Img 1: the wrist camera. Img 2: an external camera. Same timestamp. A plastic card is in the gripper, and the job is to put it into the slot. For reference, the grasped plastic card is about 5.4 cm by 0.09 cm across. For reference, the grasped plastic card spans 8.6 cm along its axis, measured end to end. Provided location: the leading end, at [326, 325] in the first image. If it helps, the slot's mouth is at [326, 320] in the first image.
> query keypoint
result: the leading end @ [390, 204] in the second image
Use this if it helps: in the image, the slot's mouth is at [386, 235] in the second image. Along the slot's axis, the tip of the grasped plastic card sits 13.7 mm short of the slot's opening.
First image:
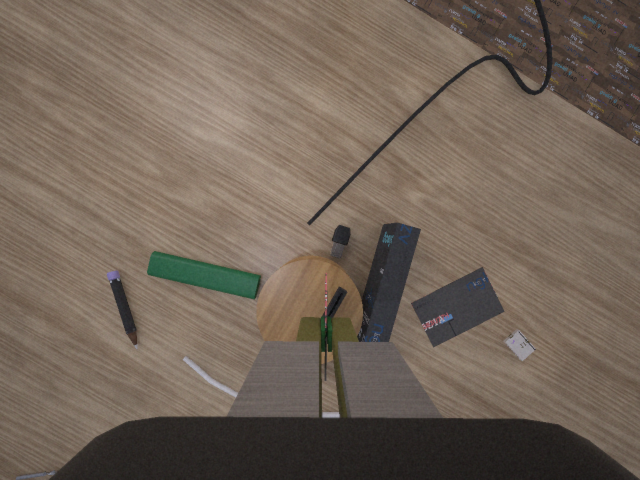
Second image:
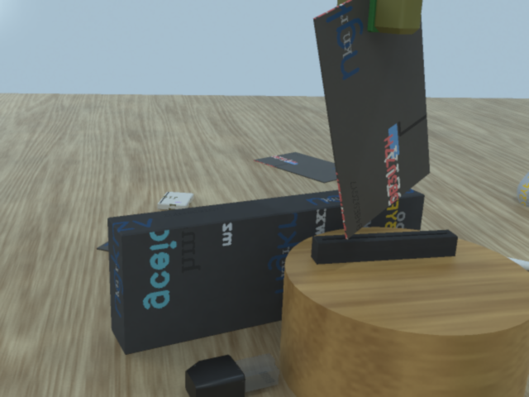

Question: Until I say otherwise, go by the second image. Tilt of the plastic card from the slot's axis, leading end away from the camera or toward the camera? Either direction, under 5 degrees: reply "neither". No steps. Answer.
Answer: away

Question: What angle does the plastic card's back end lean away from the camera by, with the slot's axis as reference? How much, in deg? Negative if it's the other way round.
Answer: -17

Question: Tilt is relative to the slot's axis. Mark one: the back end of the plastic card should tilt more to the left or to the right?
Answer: right

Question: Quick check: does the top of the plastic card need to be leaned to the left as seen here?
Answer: No.

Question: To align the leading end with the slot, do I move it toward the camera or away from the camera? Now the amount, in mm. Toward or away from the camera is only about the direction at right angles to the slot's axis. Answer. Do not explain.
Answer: 0.3 mm away

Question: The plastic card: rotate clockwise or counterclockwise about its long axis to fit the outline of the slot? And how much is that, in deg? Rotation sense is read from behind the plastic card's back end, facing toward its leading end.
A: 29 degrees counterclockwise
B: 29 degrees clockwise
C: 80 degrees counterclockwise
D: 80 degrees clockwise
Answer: B

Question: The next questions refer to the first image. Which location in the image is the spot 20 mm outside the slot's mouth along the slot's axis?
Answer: [327, 328]

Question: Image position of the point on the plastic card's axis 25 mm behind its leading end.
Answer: [326, 325]

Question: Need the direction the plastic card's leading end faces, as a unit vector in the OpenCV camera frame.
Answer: [0.03, 0.31, 0.95]

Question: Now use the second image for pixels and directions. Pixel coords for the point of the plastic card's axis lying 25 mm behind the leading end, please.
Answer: [384, 150]

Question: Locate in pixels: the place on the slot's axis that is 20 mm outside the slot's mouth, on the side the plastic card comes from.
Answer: [391, 189]

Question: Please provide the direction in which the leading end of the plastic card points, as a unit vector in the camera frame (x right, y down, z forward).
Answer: [0.19, 0.83, 0.53]

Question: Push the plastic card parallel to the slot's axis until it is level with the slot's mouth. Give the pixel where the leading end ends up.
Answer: [386, 236]

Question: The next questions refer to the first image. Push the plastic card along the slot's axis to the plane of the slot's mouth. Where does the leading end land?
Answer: [326, 320]

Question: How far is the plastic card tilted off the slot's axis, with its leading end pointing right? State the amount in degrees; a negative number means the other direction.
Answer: 0
